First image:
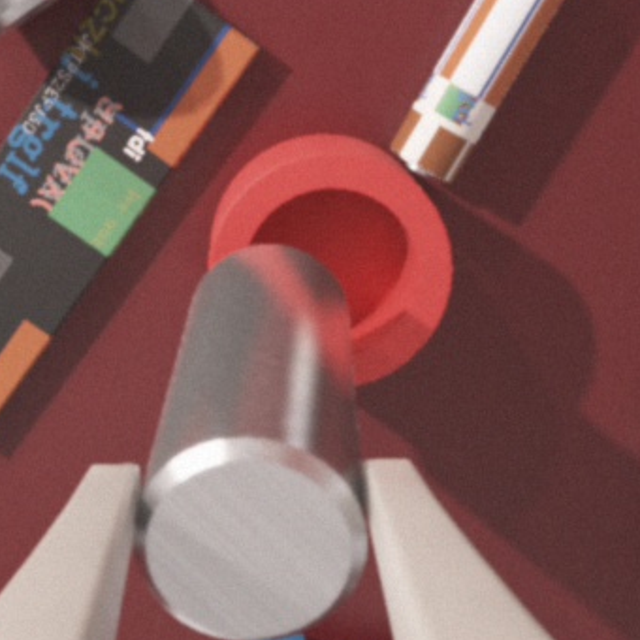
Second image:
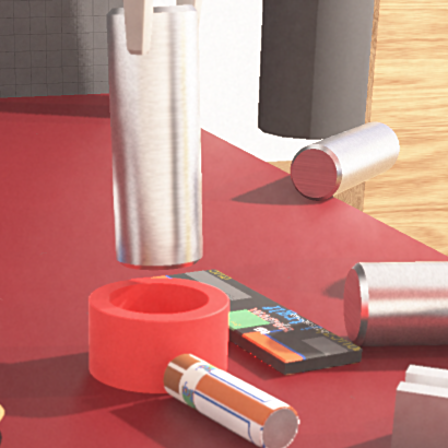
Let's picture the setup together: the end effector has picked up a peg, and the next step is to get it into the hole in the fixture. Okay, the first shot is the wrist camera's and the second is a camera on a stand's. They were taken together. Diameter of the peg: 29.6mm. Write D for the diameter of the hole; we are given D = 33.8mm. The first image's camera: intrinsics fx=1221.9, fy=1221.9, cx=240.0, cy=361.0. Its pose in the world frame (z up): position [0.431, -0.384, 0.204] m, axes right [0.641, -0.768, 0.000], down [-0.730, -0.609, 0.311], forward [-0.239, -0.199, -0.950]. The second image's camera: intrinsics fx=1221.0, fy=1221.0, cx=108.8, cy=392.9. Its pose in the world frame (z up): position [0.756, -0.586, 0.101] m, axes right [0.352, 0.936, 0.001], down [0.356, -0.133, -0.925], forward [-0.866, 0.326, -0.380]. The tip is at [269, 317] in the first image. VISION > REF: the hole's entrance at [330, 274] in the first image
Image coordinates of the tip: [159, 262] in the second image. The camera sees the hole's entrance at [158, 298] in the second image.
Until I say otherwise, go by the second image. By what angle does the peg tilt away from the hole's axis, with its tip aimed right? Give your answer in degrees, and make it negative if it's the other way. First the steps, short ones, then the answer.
Tip at [159, 262]
50 mm back along its center line: [155, 112]
If it were straight, that would be at [161, 113]
The difference has a component of 6.8 px left
At about 3.06 px/mm, that's 6.8 / 3.06 = 2.2 mm
Its back end leans asin(2.2 / 50) = 3° that way, so its tip points right
Answer: 3
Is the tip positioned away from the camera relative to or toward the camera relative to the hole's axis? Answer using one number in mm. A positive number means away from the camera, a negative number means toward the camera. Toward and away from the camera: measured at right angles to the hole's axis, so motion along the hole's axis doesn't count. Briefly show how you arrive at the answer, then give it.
The second image: tip at [159, 262], hole at [158, 298]
The first image: tip at [269, 317], hole at [330, 274]
Let g be the gap along the axis, d the offset away from the second image's camera, and s the offset to the right in the second image
s ≈ 0.0 mm
In the second image it looks 12.1 mm out along the axis: 0.95 g + 0.31 d = 12.1
In the first image it looks -13.0 mm across the axis (right is positive): -0.98 d - 0.18 s = -13.0
Solving: g = 8.4 mm, d = 13.3 mm
Answer: 13.3
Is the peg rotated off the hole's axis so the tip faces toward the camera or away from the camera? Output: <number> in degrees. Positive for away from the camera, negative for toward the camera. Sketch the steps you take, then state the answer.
Tip at [159, 262]
50 mm back along its center line: [155, 112]
If it were straight, that would be at [161, 113]
The difference has a component of 2.1 px away from the camera
At about 0.51 px/mm, that's 2.1 / 0.51 = 4.1 mm
Its back end leans asin(4.1 / 50) = 5° that way, so its tip points toward the camera
Answer: -5
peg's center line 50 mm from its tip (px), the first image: [259, 434]
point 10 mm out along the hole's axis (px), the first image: [334, 288]
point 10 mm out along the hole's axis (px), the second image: [159, 269]
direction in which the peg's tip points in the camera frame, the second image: [0.04, 0.95, 0.30]
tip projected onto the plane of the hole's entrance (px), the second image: [158, 286]
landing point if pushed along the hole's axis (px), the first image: [268, 305]
